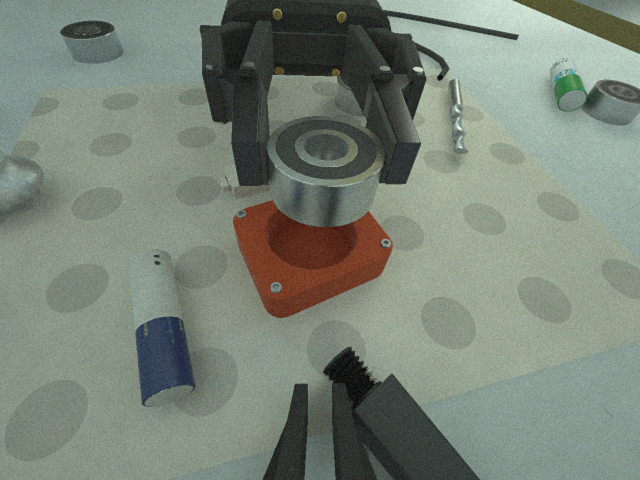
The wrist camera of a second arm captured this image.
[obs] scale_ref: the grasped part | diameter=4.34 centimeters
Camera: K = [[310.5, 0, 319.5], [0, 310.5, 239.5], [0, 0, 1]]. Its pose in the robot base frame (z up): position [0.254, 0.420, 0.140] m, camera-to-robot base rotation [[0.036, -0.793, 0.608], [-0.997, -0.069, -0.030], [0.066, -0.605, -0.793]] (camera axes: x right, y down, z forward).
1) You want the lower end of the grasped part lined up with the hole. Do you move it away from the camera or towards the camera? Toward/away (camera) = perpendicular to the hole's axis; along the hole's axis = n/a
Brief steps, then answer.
Bottom at (322, 187), hole at (311, 230)
Gap along the axis ≈ 30.2 mm
Pushed straight in, it lands at (318, 233)
Its miss has a component of 2.4 px towards the camera
Scale that way ≈ 1.58 px/mm
Offset = 2.4 / 1.58 = 1.5 mm
So: Away

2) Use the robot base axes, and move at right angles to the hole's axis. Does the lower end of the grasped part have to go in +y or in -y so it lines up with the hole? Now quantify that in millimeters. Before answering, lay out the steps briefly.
Move right ≈ -3.3 mm, along [-0.02, -1.00, 0.00]
Move away from the camera ≈ 1.5 mm, along [1.00, -0.02, 0.00]
y: -3.3 × -1.0 + 1.5 × -0.02 = 3.3 mm
So: 3.3 mm +y

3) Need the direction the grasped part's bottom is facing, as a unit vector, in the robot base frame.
[-0.03, 0.00, -1.00]

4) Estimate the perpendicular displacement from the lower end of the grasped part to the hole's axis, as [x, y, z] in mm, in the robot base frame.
[1.6, 3.3, 0.0]

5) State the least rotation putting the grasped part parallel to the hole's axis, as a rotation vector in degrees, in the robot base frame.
[0, -2, 0]

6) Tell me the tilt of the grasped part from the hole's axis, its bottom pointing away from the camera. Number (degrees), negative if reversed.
-2

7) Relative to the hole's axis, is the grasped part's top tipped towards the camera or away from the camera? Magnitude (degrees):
2° away
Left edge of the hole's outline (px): (267, 226)
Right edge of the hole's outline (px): (355, 234)
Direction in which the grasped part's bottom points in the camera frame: [-0.06, 0.63, 0.77]
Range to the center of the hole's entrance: 15.4 cm
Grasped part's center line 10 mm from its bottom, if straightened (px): (324, 168)
